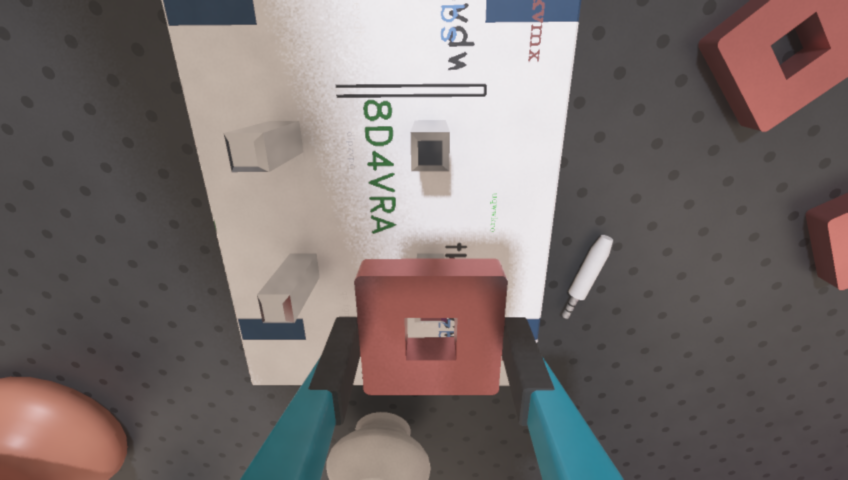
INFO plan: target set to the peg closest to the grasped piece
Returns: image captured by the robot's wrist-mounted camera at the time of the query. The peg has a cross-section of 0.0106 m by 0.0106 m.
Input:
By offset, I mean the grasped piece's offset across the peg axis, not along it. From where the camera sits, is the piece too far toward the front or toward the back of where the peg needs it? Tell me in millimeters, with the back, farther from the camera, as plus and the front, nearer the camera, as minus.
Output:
+0.8 mm
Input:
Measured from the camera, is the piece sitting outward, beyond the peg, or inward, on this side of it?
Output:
Outward
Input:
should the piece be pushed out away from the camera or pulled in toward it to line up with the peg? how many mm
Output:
pulled in toward the camera, 0.8 mm
